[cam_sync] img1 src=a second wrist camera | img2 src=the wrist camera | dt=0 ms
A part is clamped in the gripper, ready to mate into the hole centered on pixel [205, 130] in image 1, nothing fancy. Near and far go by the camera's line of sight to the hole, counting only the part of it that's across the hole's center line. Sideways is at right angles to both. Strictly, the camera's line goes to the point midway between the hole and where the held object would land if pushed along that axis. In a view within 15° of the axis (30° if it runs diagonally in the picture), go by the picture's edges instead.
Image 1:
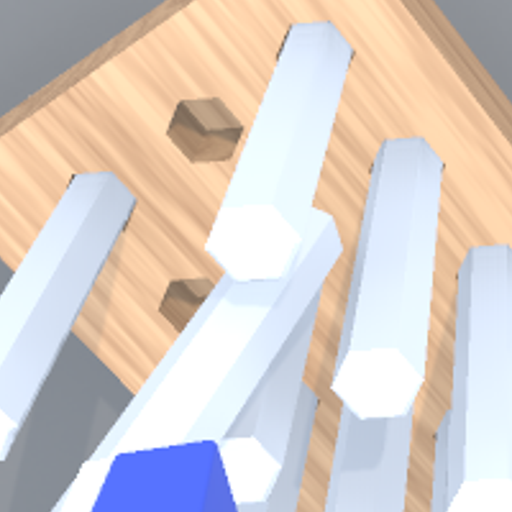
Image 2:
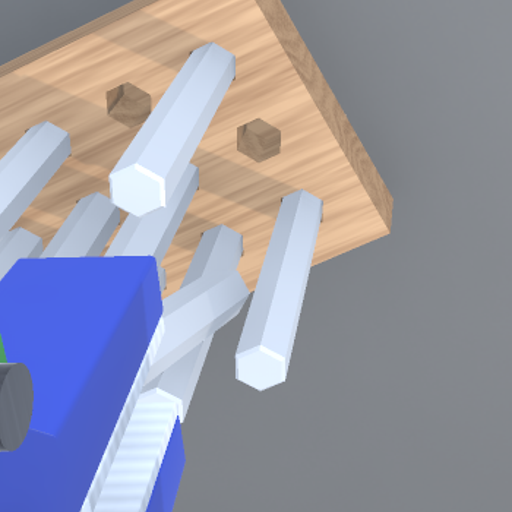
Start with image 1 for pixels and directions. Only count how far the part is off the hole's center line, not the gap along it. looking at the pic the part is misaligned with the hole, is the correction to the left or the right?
to the left

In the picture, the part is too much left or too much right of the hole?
Too much right

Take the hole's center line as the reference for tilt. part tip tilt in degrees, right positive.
12

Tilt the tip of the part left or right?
Left

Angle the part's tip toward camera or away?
away

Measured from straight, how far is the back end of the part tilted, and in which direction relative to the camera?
18°, away from the camera

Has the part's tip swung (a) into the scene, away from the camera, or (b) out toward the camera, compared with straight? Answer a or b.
b

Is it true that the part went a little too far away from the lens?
No

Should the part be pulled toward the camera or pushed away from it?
pushed

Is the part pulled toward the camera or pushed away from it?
pulled
